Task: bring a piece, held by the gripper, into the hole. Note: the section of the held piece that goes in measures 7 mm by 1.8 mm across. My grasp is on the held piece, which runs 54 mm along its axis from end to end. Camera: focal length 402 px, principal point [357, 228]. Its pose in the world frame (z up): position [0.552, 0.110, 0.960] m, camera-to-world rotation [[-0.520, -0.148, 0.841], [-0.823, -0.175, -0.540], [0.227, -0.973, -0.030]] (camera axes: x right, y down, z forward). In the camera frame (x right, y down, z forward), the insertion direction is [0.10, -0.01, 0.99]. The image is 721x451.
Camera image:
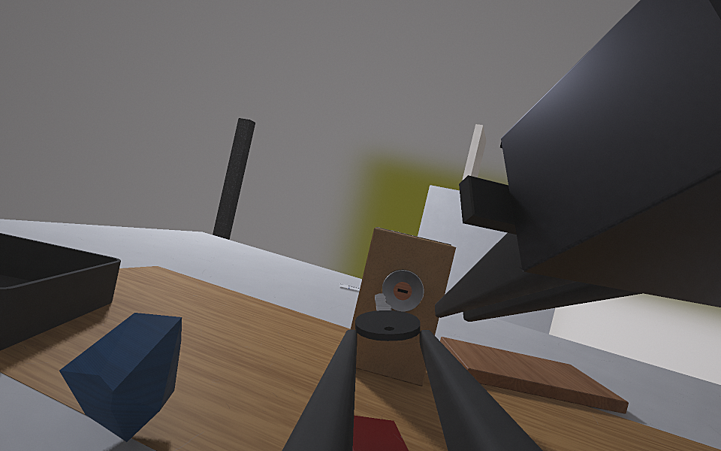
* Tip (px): [381, 295]
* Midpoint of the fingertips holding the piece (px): [388, 337]
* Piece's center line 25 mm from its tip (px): [384, 311]
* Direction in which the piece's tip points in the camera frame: [-0.01, -0.14, 0.99]
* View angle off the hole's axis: 9 degrees
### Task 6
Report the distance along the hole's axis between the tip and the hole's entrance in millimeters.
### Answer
Hard to tell from nearly end-on: roughly 75 to 105 mm. A look from the side would help.
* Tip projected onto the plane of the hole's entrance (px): [386, 275]
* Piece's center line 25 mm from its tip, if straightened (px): [378, 304]
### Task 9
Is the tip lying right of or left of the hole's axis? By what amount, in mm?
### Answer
11.8 mm left
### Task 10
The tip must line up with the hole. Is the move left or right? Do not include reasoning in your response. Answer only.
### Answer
Right
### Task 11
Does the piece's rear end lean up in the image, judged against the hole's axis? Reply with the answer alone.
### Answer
No
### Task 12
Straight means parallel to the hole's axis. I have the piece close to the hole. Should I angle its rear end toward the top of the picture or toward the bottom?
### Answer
Top
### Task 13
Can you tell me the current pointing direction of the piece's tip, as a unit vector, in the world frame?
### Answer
[0.86, -0.51, 0.10]
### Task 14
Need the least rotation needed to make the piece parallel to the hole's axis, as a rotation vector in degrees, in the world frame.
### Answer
[4, 5, -8]
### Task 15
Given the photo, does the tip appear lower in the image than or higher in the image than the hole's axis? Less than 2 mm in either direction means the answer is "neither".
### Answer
Higher
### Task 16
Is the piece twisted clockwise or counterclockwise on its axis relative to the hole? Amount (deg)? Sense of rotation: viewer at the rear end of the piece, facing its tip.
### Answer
13 degrees counterclockwise
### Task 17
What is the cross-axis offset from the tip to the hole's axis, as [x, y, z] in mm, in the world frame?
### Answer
[-8.6, -10.9, -7.6]
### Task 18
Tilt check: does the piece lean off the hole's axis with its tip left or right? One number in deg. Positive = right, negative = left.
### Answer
-6
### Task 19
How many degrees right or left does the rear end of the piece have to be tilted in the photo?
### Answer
6° left.
